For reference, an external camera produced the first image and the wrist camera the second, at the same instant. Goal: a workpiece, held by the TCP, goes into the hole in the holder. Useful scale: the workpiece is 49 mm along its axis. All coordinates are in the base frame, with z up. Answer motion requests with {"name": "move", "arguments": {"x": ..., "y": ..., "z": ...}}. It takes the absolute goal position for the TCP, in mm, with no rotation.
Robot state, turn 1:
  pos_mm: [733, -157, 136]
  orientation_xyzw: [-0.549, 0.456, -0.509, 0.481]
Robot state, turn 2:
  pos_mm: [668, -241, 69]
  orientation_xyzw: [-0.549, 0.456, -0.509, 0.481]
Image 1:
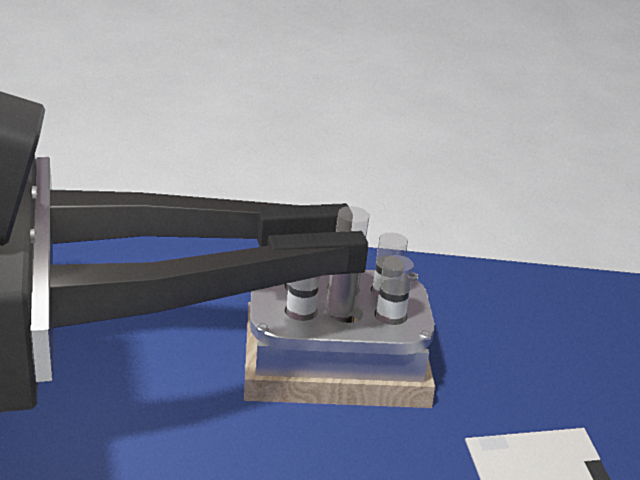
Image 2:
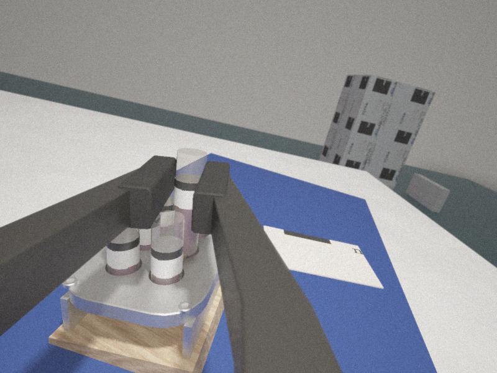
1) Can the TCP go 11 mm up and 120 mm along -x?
{"name": "move", "arguments": {"x": 548, "y": -241, "z": 80}}
